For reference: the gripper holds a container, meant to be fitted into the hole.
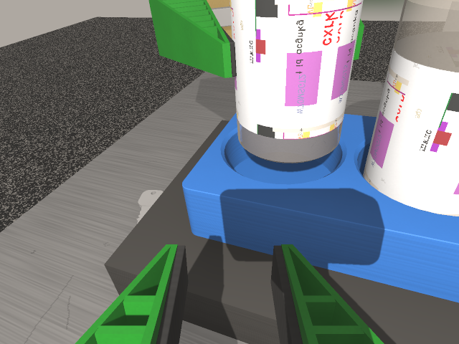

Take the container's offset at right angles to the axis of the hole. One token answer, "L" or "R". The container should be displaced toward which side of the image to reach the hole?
L

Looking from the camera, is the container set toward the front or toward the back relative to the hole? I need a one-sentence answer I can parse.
It is set toward the back.
